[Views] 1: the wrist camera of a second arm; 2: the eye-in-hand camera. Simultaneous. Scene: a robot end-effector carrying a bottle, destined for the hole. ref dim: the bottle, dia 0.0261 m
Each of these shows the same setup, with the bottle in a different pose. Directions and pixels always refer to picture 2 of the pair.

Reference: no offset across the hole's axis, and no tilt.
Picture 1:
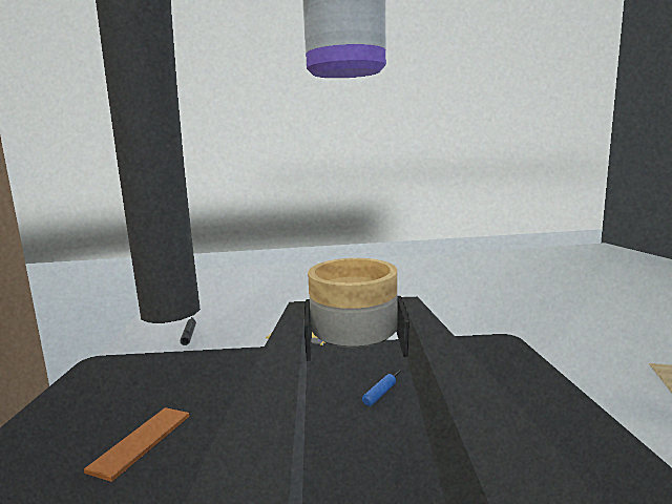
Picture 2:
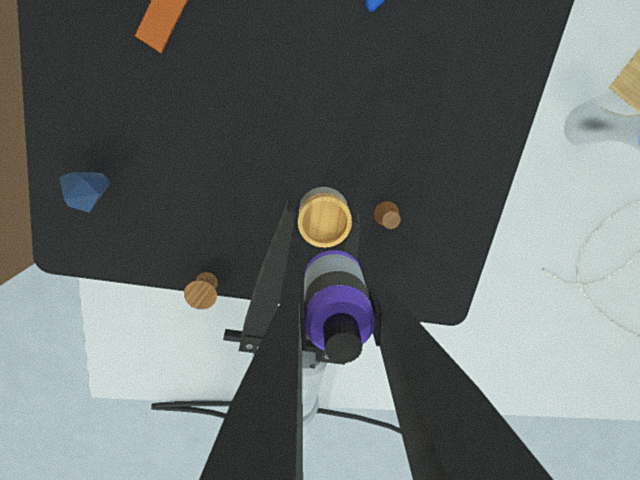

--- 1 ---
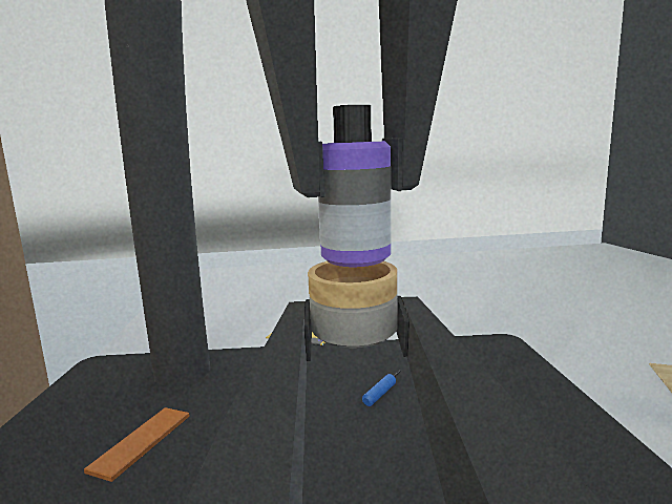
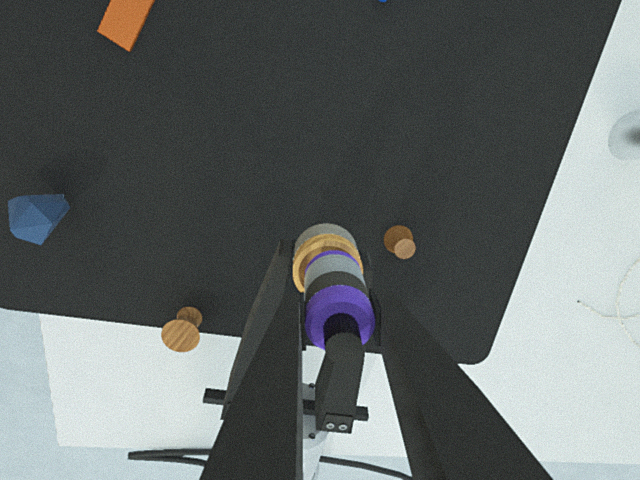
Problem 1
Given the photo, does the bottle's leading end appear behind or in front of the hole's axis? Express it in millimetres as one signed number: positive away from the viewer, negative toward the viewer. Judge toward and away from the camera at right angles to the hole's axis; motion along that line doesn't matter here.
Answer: -1.2
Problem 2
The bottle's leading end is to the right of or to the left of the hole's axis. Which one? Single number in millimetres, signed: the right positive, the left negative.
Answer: 2.1
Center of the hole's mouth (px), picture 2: (327, 272)

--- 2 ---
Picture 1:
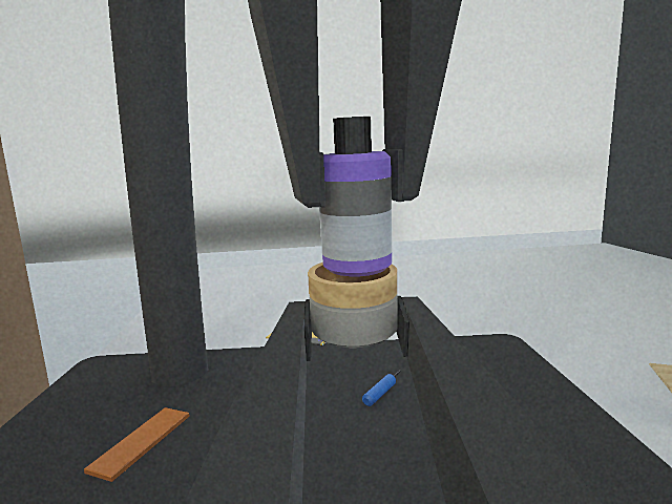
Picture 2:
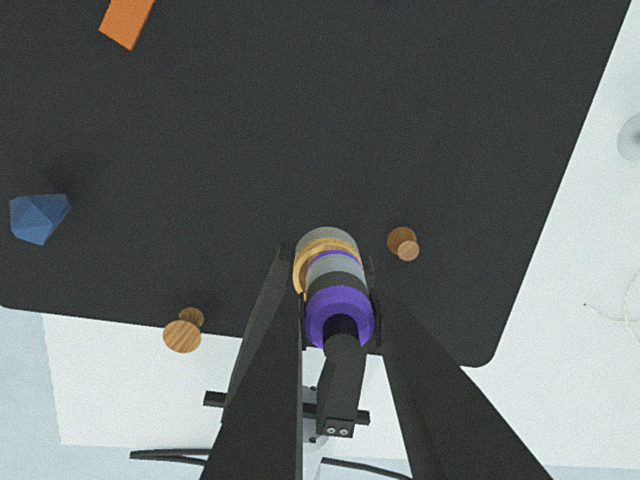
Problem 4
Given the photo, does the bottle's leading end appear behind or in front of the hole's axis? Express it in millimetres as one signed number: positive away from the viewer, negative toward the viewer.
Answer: -2.0
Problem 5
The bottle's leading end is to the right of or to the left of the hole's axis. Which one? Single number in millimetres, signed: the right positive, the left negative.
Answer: 2.9
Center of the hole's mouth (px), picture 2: (328, 277)

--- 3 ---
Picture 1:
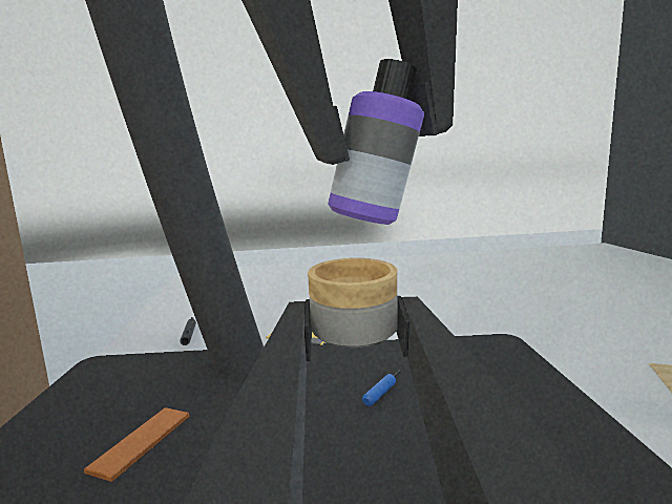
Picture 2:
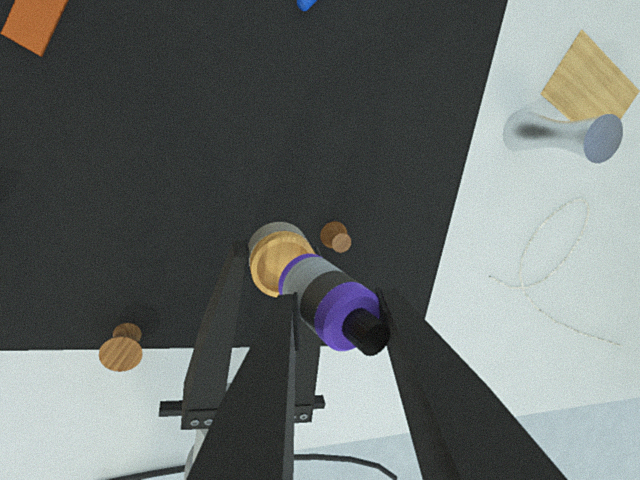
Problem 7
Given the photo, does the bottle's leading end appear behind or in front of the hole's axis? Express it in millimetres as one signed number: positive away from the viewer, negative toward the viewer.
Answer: -1.5
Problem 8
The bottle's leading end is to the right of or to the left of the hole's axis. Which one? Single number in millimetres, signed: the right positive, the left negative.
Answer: 5.5
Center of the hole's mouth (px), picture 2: (285, 268)

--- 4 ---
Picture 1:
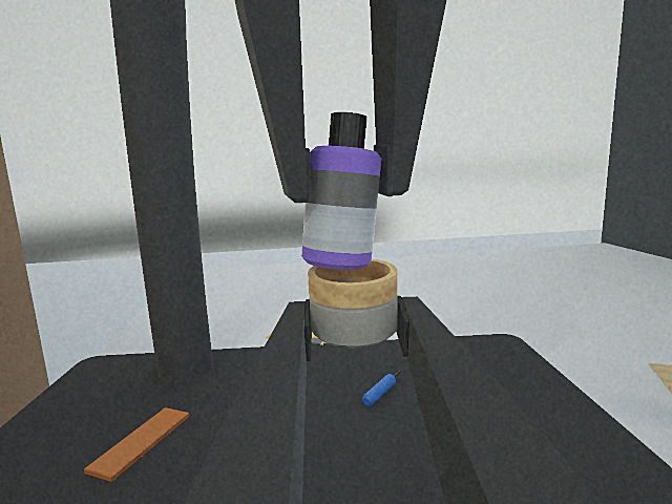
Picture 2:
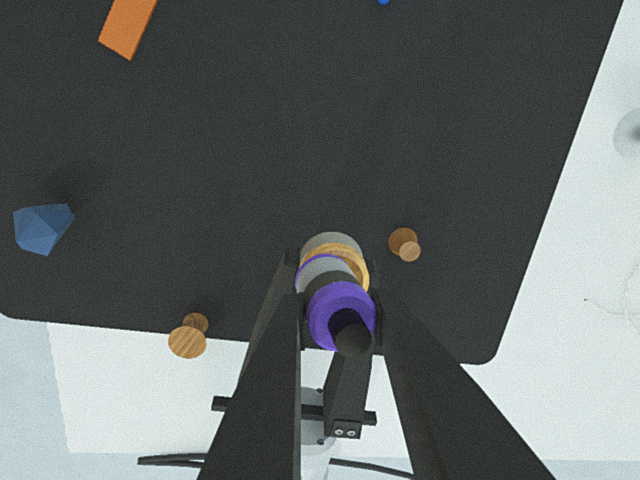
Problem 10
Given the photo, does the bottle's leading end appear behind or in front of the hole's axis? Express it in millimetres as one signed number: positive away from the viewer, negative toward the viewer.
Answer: -3.6
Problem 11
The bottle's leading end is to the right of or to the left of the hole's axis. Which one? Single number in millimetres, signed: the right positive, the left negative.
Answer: -5.2
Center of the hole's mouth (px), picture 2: (334, 282)
